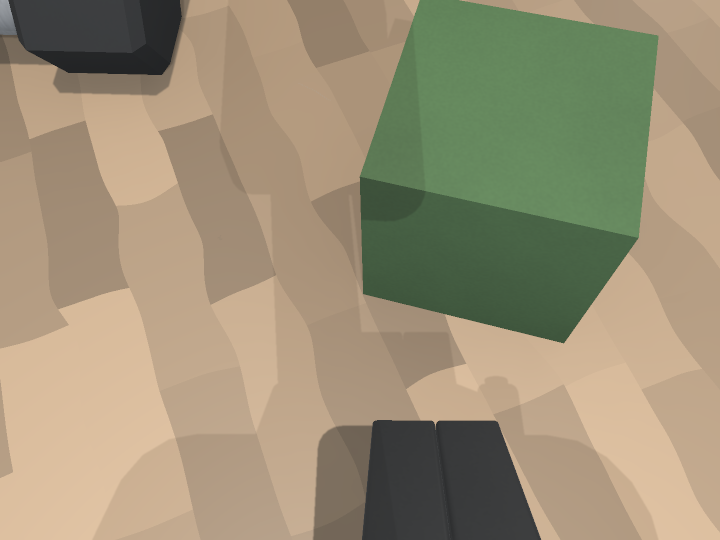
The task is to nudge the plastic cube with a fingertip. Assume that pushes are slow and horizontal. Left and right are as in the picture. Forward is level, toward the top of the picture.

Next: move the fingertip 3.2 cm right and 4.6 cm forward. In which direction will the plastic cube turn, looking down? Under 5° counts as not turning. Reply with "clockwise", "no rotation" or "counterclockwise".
counterclockwise
